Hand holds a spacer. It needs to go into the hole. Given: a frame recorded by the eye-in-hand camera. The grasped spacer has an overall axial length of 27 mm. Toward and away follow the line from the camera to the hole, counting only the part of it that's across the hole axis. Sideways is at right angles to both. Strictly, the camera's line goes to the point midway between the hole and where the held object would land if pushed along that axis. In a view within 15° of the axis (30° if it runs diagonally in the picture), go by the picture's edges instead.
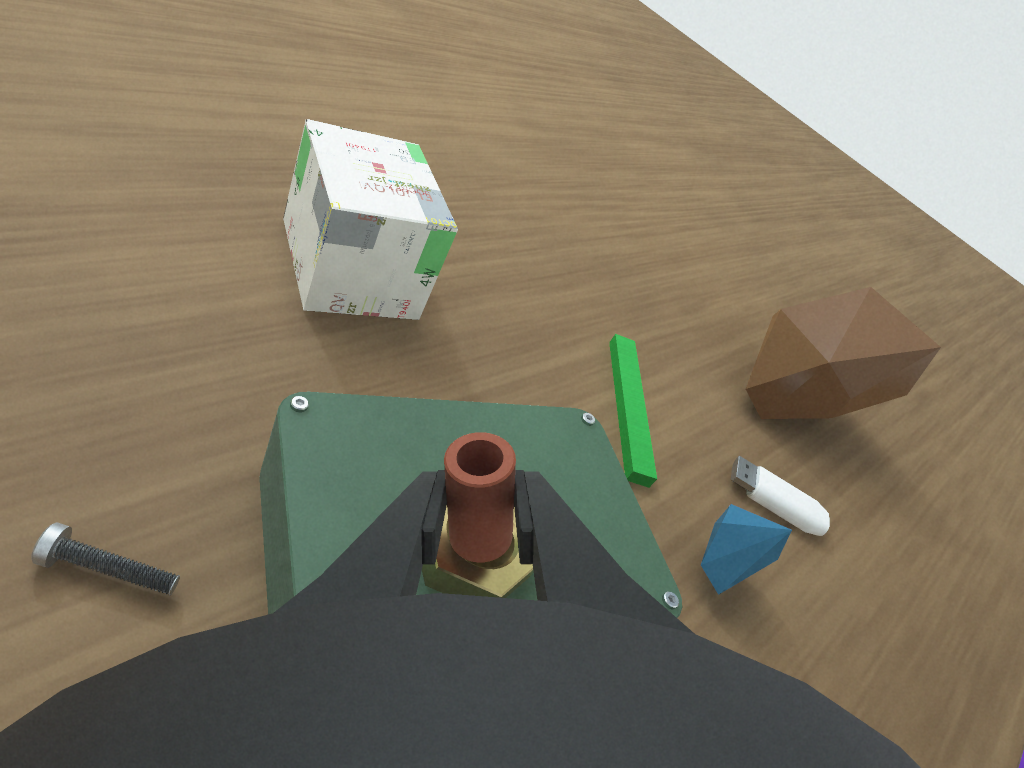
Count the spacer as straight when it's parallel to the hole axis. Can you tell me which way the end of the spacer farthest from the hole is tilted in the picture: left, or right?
Left
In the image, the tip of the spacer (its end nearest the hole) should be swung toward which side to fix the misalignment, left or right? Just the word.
left
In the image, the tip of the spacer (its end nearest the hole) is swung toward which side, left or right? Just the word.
right
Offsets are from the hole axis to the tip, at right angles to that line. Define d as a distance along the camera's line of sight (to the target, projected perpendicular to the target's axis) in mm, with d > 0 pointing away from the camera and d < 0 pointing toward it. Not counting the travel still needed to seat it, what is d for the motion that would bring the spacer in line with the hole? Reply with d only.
4.2
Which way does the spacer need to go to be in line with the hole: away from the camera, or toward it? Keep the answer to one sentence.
It needs to go away from the camera.
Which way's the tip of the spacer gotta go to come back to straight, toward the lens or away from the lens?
Toward
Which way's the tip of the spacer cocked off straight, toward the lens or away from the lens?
Away
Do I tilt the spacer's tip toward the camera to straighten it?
Yes.
